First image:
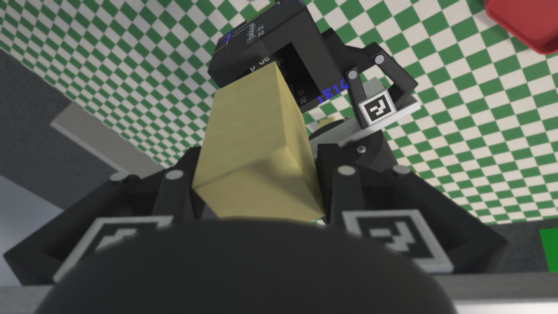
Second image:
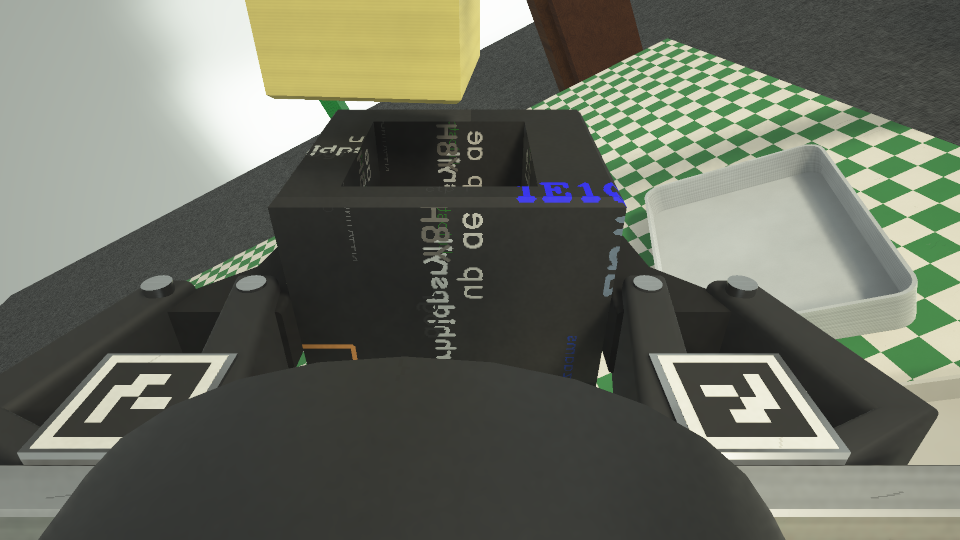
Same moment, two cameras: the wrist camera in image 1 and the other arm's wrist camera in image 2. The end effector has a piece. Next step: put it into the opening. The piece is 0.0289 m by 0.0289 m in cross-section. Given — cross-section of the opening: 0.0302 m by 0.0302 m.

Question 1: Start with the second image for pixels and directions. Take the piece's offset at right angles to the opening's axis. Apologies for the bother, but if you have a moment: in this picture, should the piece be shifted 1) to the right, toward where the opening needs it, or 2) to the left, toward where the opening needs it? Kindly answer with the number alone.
1

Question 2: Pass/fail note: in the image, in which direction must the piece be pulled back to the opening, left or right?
Right

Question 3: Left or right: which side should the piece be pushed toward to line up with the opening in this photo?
right

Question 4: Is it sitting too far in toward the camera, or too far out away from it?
Too far out away from it

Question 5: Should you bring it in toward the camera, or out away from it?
In toward the camera

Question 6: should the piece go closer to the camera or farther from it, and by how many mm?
closer to the camera, 3.8 mm
